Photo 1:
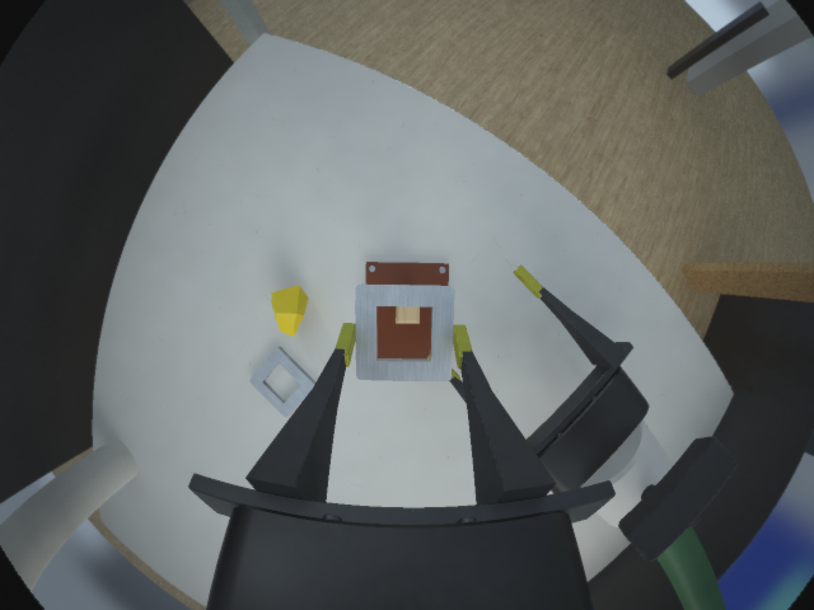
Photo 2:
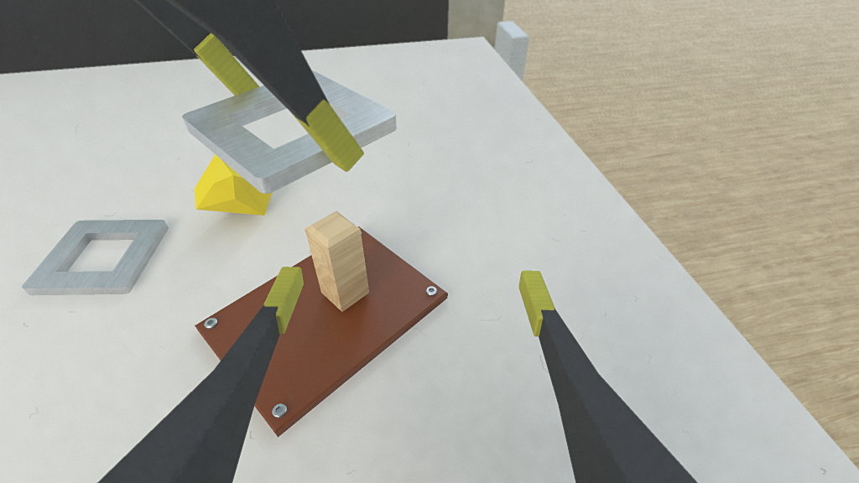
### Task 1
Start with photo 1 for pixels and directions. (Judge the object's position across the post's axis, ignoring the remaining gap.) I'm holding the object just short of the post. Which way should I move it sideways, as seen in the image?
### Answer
Right.

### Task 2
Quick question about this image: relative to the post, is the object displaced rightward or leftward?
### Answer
It's displaced leftward.

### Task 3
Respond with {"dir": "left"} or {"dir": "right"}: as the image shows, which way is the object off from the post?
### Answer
{"dir": "left"}

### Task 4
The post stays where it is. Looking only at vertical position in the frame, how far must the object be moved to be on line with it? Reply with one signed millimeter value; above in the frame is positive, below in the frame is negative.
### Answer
+5.9 mm

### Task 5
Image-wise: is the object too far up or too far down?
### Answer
Too far down

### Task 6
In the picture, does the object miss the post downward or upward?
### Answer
It misses downward in the picture.
